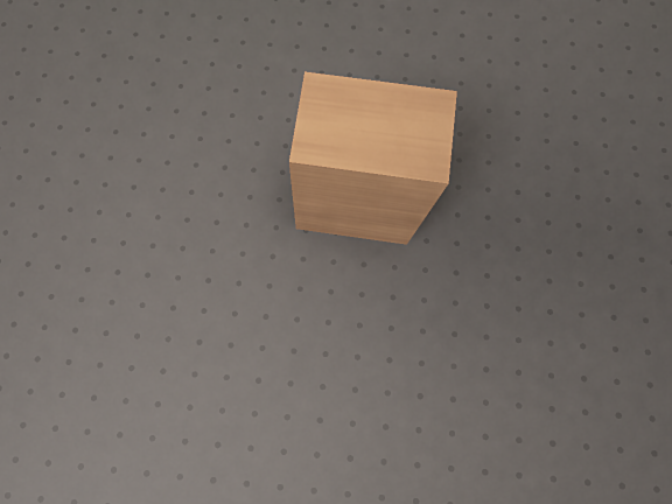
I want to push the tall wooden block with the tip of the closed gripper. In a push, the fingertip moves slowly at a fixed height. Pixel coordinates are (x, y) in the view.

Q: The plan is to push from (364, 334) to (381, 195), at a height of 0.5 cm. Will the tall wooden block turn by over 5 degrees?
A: Yes
